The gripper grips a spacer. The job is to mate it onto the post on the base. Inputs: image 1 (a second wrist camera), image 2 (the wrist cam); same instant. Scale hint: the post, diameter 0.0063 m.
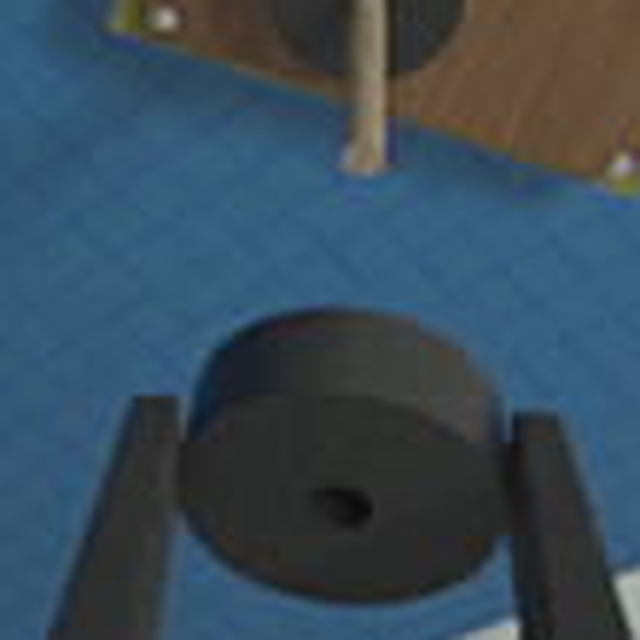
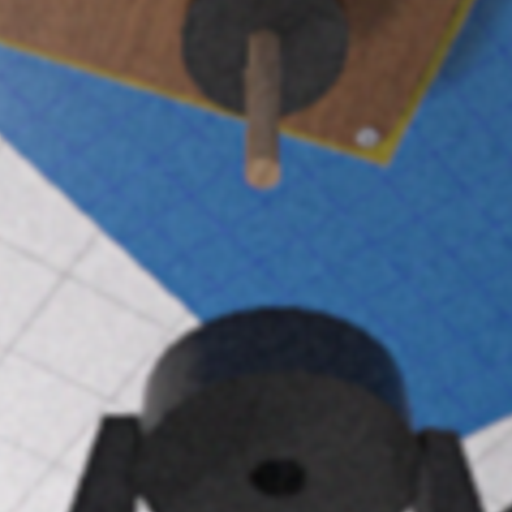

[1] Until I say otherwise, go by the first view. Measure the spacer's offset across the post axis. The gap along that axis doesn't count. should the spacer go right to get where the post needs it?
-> yes

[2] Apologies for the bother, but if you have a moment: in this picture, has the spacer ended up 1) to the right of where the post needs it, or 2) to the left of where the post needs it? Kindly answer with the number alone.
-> 2

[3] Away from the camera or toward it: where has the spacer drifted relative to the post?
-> Toward it
